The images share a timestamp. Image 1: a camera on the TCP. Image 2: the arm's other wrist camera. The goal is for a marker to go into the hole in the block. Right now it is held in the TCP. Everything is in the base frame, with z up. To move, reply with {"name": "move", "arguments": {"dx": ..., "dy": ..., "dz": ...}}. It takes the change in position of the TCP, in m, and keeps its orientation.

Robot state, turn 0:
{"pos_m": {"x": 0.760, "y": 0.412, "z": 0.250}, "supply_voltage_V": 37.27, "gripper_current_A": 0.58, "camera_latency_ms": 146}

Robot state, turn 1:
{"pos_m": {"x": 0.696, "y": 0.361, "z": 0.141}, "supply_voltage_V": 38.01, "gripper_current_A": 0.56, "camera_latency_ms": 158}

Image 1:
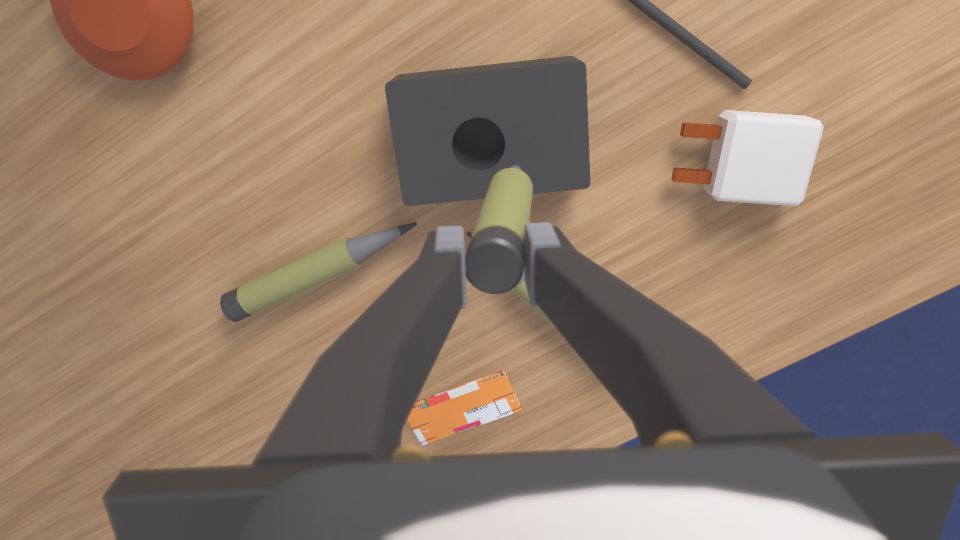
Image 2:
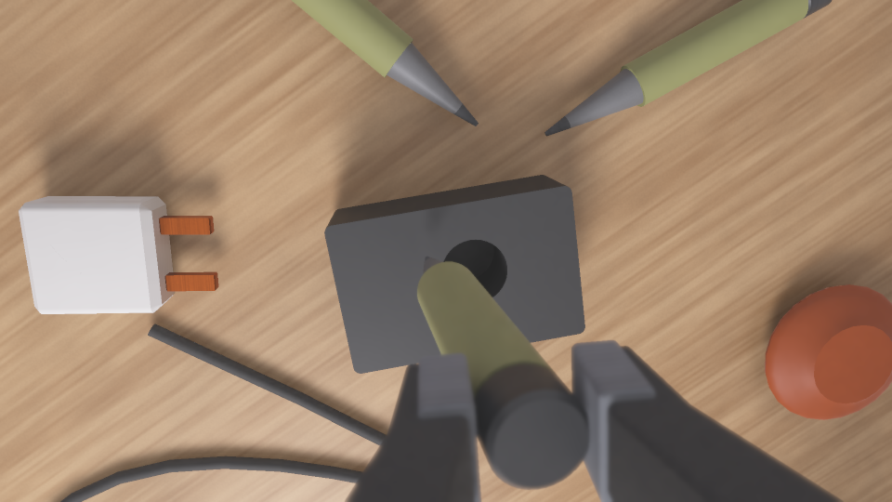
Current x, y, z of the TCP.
{"x": 0.696, "y": 0.361, "z": 0.141}
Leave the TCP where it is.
{"name": "move", "arguments": {"dx": 0.000, "dy": 0.000, "dz": 0.000}}
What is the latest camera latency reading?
158 ms
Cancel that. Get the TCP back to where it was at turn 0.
{"name": "move", "arguments": {"dx": 0.064, "dy": 0.051, "dz": 0.109}}
